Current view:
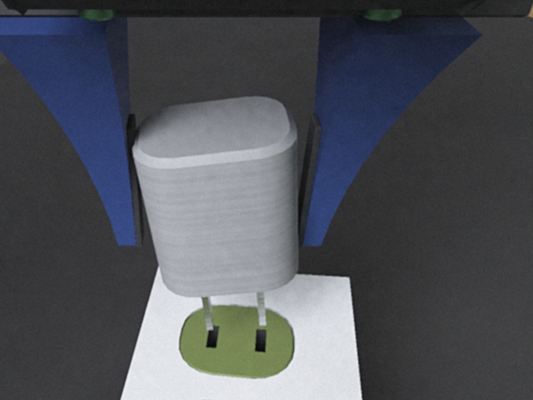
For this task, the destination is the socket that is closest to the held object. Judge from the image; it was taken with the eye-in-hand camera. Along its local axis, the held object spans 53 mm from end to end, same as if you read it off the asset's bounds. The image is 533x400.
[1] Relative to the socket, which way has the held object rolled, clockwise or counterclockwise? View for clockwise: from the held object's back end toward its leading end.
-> Counterclockwise
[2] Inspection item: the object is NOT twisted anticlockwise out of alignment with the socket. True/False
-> False
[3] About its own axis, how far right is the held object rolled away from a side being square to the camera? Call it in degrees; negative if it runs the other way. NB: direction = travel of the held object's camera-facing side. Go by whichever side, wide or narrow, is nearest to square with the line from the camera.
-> -2
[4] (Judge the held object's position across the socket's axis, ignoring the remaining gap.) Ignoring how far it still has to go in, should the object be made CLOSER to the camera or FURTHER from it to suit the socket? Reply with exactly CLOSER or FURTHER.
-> FURTHER
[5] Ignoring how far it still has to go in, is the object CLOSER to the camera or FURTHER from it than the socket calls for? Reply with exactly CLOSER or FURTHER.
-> CLOSER
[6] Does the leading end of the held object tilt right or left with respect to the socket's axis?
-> Right
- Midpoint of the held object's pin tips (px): [235, 318]
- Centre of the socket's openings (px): [236, 338]
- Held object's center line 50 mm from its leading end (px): [214, 140]
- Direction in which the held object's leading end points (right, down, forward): [0.13, 0.76, 0.63]
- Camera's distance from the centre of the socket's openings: 14.6 cm
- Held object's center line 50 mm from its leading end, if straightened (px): [234, 138]
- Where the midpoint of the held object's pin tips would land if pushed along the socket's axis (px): [235, 349]
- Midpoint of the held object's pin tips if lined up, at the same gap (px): [236, 307]
